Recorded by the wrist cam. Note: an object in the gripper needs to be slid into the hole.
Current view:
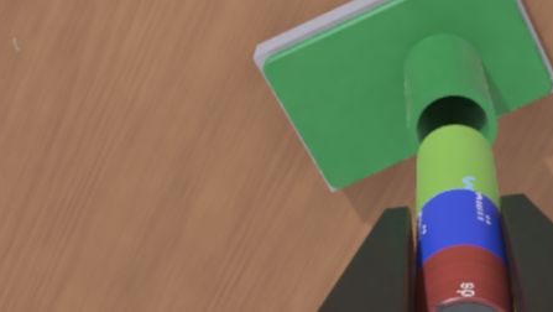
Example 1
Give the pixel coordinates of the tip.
(455, 158)
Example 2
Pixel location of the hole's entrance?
(452, 128)
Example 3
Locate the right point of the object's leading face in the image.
(492, 152)
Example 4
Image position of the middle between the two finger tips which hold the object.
(457, 228)
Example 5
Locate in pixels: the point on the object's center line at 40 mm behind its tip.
(463, 294)
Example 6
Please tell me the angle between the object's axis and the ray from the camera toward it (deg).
30 degrees
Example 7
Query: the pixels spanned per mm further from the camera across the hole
4.1
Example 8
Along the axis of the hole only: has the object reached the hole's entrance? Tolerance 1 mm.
no
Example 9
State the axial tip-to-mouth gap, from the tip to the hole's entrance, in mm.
28 mm
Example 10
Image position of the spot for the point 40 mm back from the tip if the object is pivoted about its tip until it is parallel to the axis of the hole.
(477, 293)
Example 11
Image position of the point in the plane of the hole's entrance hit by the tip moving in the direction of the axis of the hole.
(444, 94)
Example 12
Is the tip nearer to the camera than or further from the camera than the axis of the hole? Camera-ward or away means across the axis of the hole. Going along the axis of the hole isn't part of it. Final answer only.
nearer
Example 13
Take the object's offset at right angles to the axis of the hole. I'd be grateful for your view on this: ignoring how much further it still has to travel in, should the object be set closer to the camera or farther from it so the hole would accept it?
farther
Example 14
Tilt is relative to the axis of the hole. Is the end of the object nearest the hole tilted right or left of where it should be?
right
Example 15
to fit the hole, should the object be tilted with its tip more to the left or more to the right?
left
